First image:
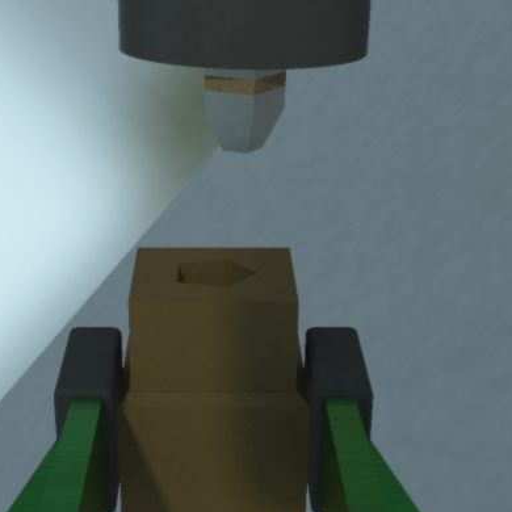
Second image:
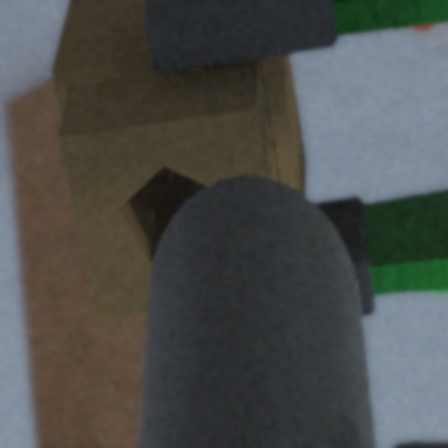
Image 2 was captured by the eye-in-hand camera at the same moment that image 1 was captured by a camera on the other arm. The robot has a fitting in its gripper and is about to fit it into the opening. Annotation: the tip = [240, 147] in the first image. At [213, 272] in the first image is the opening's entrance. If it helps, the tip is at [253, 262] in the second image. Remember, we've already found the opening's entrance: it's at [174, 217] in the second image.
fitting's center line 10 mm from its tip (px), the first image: [242, 45]
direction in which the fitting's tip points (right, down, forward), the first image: [-0.01, 0.88, 0.47]
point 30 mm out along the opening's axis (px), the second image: [153, 388]
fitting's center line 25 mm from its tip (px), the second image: [257, 416]
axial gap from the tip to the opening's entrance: 16.3 mm
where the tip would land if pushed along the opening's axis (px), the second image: [258, 177]
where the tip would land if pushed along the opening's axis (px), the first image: [238, 298]
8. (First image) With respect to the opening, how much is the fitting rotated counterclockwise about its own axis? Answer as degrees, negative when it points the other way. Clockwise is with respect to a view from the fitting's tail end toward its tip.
-3.4
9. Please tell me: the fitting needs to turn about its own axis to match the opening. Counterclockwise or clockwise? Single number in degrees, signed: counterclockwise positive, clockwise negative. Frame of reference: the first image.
3.4
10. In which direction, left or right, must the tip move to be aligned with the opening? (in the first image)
left
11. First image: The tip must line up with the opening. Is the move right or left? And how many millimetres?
left, 2.8 mm
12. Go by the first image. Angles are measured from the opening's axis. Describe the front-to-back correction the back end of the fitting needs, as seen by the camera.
Leaning away from the camera
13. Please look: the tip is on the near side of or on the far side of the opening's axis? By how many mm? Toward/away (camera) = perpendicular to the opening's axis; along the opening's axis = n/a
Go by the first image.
near side, 8.0 mm
